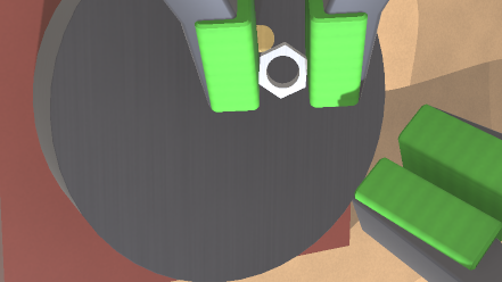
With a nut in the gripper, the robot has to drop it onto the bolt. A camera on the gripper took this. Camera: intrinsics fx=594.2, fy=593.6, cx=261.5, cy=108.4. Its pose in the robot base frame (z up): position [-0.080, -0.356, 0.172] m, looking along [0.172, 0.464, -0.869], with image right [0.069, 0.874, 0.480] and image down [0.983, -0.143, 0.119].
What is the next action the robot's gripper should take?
Swing the nut's tail end 9° up in the image and 30° away from the camera, pivoting on its leading end. Move the nut 6 mm up in the image and 2 mm toward the camera. Then push it straight on.
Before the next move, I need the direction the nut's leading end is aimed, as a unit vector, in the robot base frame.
[-0.07, 0.51, -0.86]
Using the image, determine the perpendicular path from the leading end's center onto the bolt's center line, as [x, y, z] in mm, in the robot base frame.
[-6.1, -0.8, 0.0]
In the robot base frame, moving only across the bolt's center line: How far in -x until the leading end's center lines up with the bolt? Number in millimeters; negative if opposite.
6
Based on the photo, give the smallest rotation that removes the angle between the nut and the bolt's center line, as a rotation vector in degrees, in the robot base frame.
[-30, -4, 0]
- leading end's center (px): (282, 67)
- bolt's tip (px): (263, 38)
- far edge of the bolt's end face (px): (274, 39)
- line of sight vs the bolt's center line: 29°
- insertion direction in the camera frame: [-0.48, -0.12, 0.87]
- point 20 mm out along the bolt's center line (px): (314, 40)
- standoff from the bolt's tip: 6 mm
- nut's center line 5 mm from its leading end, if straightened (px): (295, 69)
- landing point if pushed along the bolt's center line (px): (268, 66)
